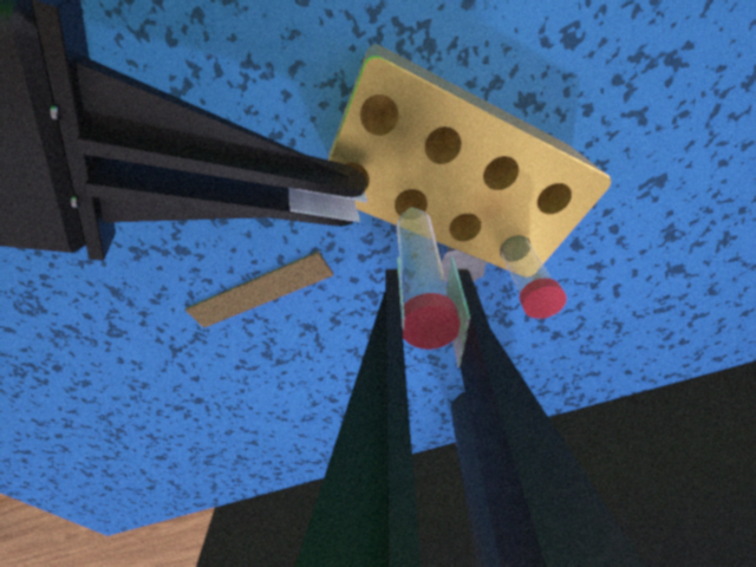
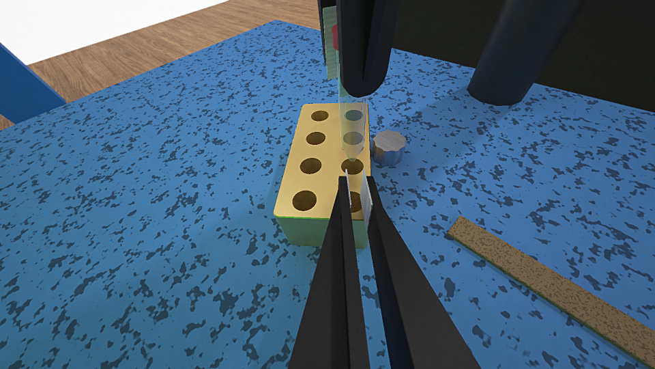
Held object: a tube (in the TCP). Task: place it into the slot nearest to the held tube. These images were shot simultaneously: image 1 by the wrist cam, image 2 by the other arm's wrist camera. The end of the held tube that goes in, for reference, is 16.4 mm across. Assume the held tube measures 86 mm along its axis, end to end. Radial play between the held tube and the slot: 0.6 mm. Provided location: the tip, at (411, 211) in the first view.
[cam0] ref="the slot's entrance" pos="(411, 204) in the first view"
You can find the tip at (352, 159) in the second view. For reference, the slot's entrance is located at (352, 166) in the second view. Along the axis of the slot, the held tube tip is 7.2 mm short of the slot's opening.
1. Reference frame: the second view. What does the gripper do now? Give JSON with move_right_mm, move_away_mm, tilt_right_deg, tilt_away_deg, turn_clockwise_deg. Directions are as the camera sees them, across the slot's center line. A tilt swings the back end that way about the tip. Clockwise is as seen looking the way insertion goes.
{"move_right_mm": -0.1, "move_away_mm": 0.0, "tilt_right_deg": 0, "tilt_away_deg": 0, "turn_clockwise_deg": 0}
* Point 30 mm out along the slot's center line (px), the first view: (415, 233)
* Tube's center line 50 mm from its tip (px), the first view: (420, 266)
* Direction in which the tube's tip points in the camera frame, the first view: [0.00, -0.60, 0.80]
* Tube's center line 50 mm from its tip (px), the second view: (352, 99)
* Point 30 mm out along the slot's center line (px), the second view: (352, 136)
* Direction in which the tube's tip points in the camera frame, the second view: [0.09, 0.61, 0.79]
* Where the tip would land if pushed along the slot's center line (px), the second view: (352, 166)
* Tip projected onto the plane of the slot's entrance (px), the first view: (410, 204)
